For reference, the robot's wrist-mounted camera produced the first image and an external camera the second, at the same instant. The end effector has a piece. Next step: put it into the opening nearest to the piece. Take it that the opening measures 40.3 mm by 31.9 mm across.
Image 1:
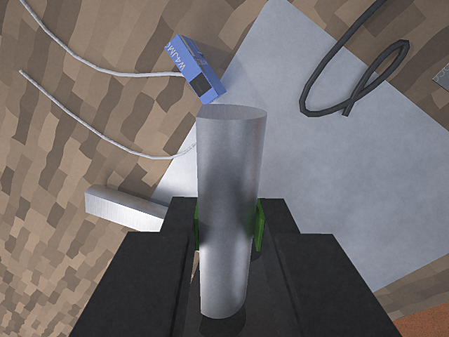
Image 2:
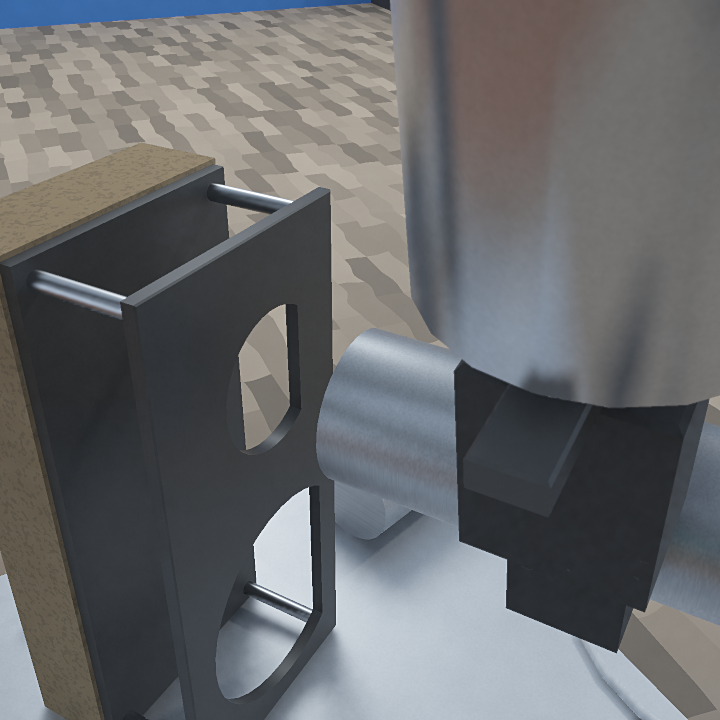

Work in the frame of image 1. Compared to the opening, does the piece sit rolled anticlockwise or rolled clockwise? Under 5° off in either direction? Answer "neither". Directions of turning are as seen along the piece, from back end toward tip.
Anticlockwise
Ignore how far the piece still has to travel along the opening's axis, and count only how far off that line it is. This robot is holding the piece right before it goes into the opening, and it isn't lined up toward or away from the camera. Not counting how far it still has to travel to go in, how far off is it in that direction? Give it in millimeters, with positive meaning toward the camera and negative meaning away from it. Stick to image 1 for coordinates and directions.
-0.6 mm
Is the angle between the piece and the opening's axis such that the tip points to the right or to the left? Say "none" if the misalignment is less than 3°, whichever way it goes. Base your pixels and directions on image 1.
none
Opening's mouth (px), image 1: (220, 310)
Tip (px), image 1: (218, 289)
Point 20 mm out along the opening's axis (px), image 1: (220, 293)
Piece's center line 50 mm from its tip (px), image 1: (220, 235)
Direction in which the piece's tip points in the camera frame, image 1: [-0.03, 0.90, 0.43]
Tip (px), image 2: (358, 404)
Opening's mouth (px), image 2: (274, 380)
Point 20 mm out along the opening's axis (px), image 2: (341, 402)
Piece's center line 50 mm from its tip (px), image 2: (553, 468)
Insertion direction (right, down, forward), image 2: [-0.87, -0.26, 0.42]
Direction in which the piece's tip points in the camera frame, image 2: [-0.87, -0.26, 0.42]
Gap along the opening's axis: 0.0238 m
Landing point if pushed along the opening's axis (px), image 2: (278, 377)
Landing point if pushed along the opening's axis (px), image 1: (217, 309)
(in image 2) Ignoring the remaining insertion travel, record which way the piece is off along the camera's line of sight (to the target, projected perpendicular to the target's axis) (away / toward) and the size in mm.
Away, 1.6 mm
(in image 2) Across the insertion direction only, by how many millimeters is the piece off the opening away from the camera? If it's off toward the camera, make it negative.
+1.6 mm
